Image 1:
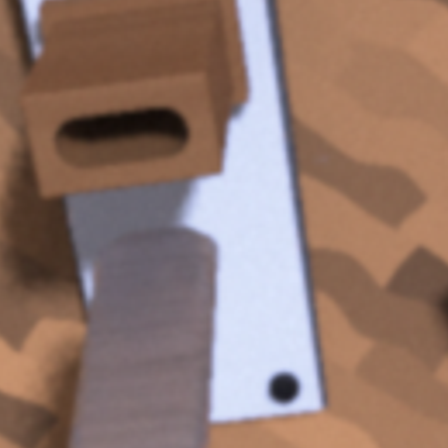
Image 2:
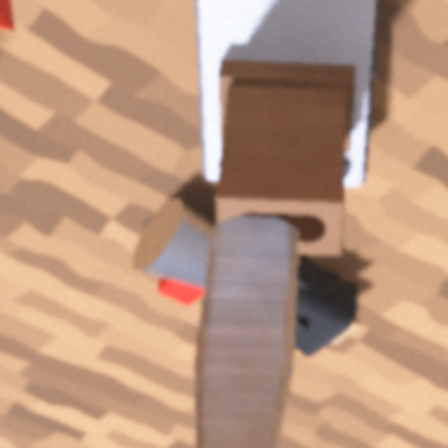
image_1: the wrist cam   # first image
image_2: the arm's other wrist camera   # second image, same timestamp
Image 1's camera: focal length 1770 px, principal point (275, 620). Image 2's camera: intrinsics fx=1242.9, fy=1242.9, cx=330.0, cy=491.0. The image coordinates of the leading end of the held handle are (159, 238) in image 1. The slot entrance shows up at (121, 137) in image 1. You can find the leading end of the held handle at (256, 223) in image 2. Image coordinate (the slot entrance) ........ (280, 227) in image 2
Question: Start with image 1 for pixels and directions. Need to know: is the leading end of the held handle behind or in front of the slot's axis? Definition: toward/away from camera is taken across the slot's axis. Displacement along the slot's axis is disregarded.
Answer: behind
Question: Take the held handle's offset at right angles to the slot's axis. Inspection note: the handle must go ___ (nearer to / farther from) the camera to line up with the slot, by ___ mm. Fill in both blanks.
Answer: Nearer to, 8 mm
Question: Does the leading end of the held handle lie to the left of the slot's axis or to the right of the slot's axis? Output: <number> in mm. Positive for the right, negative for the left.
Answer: 8
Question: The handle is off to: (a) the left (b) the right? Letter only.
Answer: b
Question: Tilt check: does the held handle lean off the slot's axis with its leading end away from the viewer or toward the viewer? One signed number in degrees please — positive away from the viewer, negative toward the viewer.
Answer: -8
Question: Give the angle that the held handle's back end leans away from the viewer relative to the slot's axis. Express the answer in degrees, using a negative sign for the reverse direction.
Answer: 8
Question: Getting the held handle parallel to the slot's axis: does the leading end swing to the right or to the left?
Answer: right
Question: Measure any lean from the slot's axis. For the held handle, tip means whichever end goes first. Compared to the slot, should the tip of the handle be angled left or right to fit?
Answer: Right.
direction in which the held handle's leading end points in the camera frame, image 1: [0.00, -0.68, 0.74]
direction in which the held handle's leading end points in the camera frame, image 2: [0.00, -0.68, 0.74]
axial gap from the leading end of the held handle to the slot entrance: 11 mm
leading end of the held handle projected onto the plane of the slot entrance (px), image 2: (259, 184)
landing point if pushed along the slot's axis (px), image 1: (165, 207)
